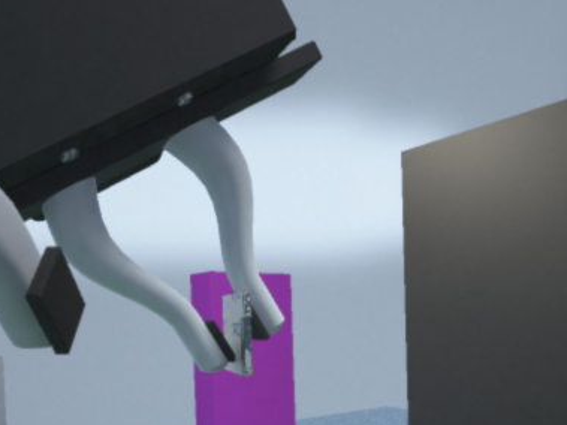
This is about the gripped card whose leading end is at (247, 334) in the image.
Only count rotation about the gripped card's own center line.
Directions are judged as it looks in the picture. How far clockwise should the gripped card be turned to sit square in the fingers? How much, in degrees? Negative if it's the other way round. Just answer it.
-31
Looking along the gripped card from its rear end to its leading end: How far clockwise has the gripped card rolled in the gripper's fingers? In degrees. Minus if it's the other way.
-31
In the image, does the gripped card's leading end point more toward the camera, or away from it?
Toward
